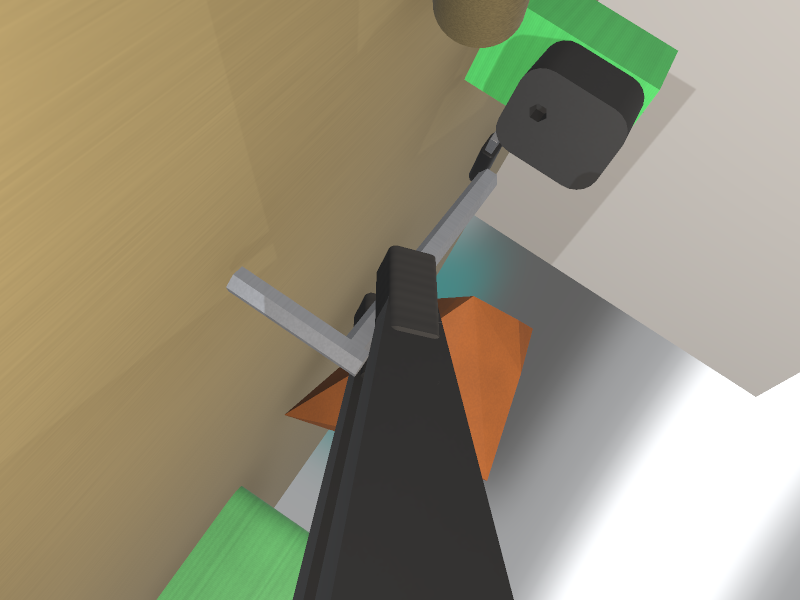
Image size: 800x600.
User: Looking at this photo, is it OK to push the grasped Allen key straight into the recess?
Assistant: Yes. It's lined up and straight, so slide it straight in.
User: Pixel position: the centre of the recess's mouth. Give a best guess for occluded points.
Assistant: (537, 112)
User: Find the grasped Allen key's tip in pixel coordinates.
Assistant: (488, 178)
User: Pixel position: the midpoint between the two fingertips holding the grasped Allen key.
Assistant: (393, 287)
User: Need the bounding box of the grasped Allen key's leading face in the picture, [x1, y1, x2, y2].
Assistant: [479, 168, 497, 187]
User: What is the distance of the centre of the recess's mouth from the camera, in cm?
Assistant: 19.3 cm
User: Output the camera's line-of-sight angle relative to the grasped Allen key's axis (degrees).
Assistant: 33
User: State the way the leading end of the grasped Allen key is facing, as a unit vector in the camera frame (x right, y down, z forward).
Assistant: [0.43, -0.57, 0.70]
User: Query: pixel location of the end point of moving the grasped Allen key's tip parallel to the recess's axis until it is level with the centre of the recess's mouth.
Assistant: (537, 112)
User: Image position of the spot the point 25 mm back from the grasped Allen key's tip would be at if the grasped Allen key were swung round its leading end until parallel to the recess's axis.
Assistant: (445, 234)
